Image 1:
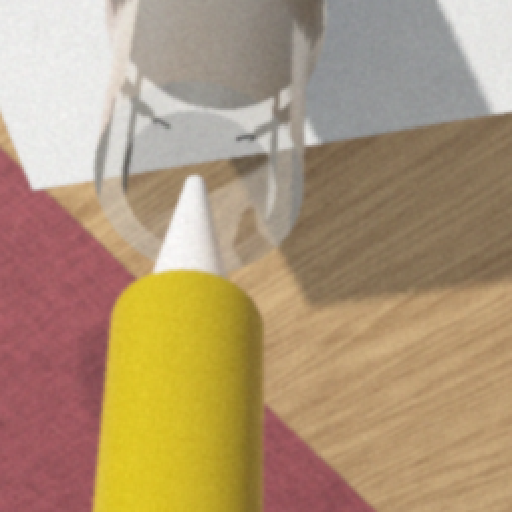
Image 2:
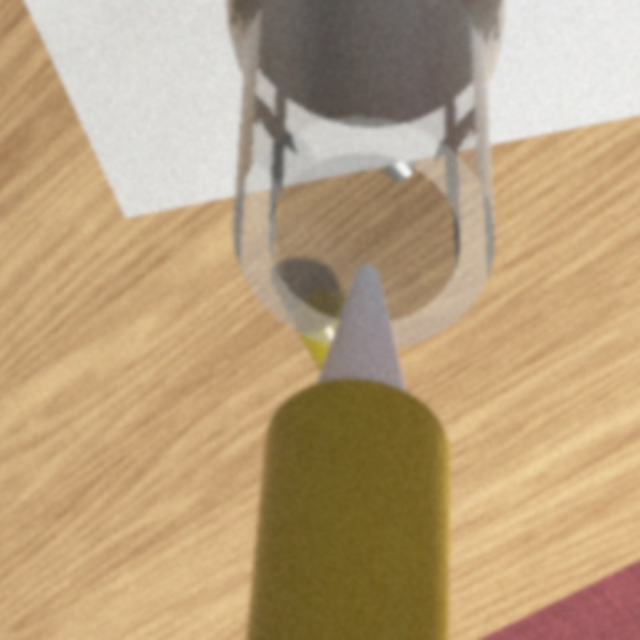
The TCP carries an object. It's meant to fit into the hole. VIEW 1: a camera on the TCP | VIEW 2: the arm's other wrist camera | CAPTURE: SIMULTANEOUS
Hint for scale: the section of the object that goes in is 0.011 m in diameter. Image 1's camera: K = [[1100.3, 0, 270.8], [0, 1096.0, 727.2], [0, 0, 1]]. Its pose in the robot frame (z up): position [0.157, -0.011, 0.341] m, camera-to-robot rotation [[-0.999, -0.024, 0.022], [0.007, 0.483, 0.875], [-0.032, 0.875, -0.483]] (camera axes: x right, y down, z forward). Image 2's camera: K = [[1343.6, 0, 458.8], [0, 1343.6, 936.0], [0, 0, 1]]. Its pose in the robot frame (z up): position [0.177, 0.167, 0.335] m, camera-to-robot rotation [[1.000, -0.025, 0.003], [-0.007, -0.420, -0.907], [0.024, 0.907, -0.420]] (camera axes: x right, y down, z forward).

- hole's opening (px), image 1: (198, 185)
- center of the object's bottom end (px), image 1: (195, 183)
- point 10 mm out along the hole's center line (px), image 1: (193, 238)
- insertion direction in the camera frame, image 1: [0.03, -0.88, 0.48]
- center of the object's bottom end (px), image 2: (367, 273)
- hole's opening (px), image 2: (364, 244)
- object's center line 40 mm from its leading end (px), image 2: (351, 585)
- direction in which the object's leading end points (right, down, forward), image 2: [0.00, -0.89, 0.45]
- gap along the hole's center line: 2.1 mm
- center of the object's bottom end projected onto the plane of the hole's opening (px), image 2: (367, 259)
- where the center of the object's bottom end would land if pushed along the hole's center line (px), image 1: (196, 172)
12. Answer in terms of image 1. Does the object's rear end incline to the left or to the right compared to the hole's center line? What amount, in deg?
right, 2 degrees
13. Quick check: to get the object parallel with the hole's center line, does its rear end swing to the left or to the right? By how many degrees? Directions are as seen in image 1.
left, 2 degrees
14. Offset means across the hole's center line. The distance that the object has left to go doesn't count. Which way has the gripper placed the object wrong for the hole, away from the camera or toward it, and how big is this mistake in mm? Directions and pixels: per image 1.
Toward the camera, 1.6 mm.
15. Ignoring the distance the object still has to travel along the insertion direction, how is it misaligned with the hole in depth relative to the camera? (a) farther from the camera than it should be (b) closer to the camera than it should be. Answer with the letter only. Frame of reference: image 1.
b
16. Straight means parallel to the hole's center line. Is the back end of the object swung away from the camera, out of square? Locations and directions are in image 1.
Yes
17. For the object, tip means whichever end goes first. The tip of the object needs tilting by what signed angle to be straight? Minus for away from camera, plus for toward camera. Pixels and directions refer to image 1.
-2°
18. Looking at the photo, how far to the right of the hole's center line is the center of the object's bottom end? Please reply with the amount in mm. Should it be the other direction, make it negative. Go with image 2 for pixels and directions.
+0.3
